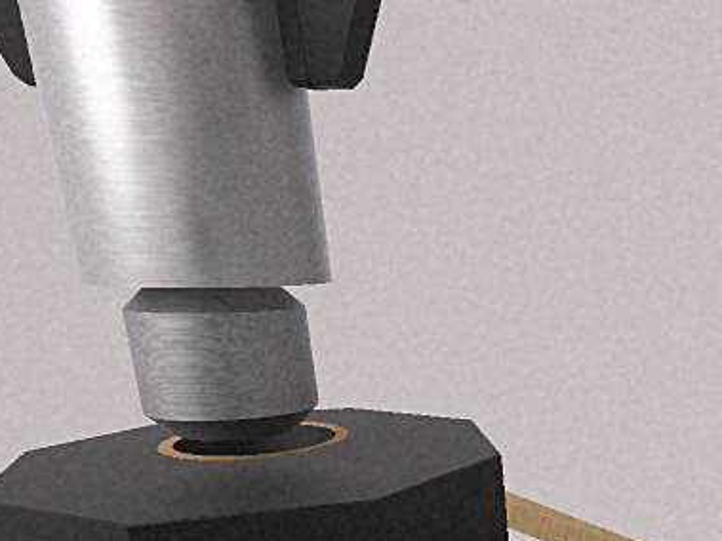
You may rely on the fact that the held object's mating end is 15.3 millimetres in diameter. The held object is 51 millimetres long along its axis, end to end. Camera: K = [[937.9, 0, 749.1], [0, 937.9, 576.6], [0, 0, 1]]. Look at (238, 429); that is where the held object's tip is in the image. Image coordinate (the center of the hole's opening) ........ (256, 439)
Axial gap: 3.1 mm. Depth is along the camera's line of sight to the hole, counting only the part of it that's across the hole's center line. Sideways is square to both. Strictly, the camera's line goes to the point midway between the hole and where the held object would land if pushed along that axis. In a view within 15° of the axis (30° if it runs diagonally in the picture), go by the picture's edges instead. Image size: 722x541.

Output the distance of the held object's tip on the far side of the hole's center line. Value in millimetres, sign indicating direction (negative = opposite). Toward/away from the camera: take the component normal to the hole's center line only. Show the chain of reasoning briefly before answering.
Tip at (238, 429), hole at (256, 439)
Gap along the axis ≈ 3.1 mm
Pushed straight in, it lands at (243, 460)
Its miss has a component of 20.3 px nearer to the camera
Scale that way ≈ 2.04 px/mm
Offset = 20.3 / 2.04 = 10.0 mm
=> -10.0
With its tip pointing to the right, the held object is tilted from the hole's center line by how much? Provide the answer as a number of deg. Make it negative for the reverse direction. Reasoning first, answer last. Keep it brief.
Tip at (238, 429)
30 mm back along its center line: (180, 92)
If it were straight, that would be at (175, 91)
The difference has a component of 4.7 px to the right
At about 13.13 px/mm, that's 4.7 / 13.13 = 0.4 mm
Its rear end leans asin(0.4 / 30) = 1° that way, so its tip points to the left
=> -1
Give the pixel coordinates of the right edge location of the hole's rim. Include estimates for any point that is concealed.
(335, 432)
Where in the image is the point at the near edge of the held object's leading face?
(239, 439)
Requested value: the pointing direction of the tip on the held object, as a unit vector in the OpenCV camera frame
[-0.01, 0.94, 0.34]
